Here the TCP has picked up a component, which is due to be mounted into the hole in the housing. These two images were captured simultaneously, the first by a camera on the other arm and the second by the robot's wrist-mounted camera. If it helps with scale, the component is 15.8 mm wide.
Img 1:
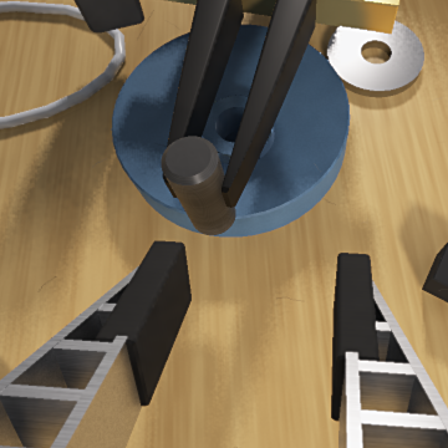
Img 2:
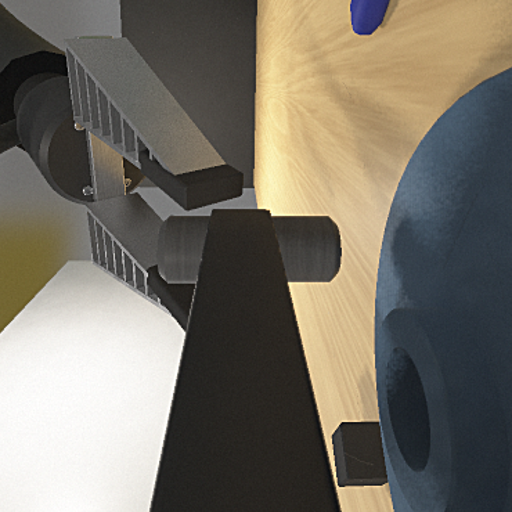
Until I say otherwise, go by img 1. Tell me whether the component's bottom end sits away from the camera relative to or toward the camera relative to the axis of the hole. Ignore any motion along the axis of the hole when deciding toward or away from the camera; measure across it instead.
toward

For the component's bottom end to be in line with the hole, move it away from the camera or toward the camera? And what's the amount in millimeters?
away, 37 mm
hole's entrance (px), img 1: [236, 124]
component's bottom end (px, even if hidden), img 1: [214, 216]
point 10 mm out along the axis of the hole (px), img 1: [233, 109]
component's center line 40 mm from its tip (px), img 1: [189, 159]
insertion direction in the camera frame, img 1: [-0.02, 0.43, 0.90]
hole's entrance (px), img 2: [405, 406]
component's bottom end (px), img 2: [335, 248]
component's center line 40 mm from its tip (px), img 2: [168, 248]
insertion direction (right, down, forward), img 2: [1.00, 0.01, 0.06]
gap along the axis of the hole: 3 mm
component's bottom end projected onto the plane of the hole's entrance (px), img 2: [345, 248]
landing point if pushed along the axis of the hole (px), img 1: [215, 219]
